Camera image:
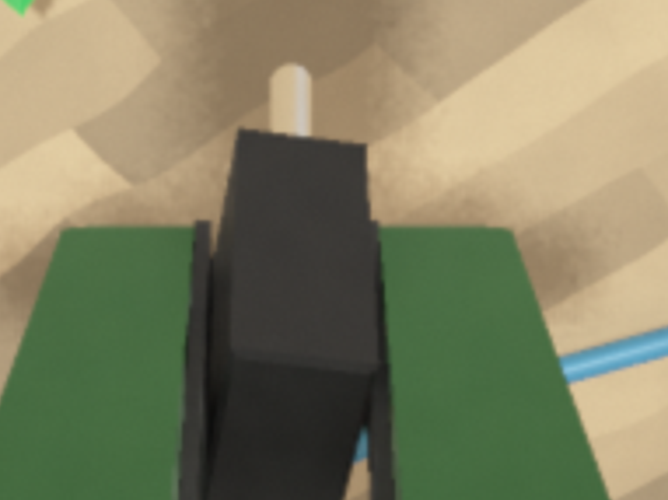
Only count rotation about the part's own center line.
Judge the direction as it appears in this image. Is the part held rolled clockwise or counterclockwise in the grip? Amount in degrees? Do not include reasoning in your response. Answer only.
clockwise, 9.2°
